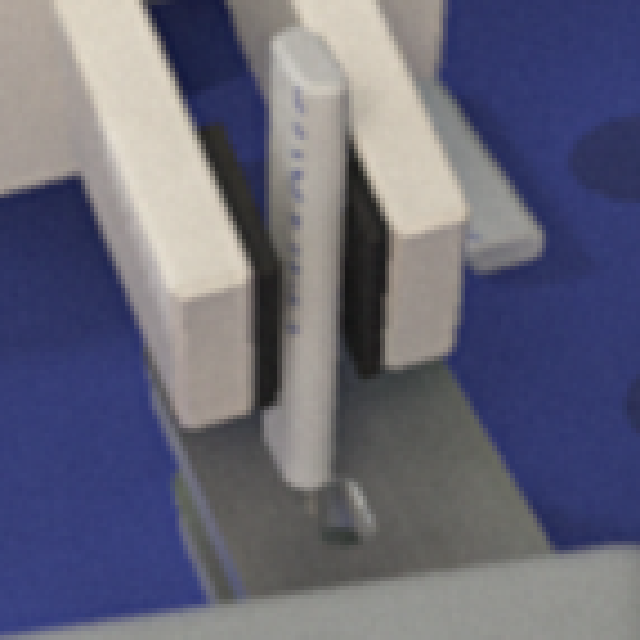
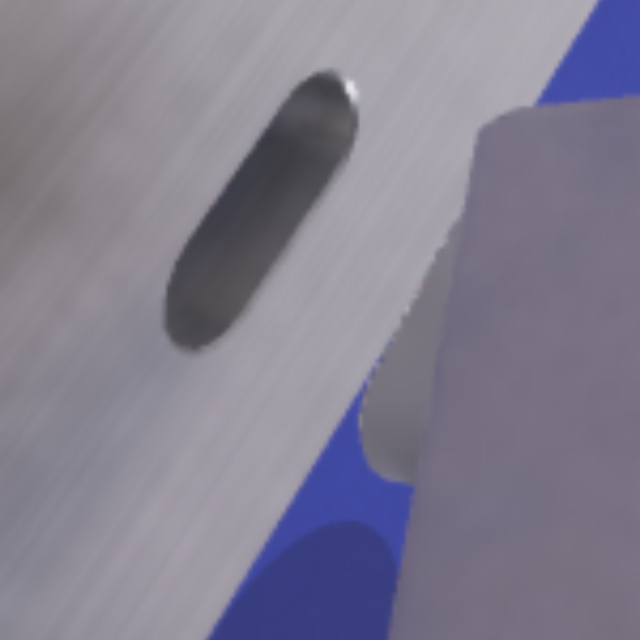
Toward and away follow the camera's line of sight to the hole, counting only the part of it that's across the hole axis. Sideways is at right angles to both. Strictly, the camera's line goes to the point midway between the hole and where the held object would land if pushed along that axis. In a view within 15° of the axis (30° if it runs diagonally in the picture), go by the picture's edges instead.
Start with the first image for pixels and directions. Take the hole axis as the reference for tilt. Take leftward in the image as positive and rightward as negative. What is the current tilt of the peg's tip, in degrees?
9°
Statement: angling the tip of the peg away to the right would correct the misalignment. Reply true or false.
true
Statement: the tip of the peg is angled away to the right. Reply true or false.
false
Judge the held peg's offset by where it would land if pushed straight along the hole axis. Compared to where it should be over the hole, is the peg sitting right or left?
left
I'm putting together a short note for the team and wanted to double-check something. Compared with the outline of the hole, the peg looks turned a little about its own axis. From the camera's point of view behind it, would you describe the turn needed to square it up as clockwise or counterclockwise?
Clockwise
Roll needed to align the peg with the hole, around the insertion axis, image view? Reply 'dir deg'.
cw 2
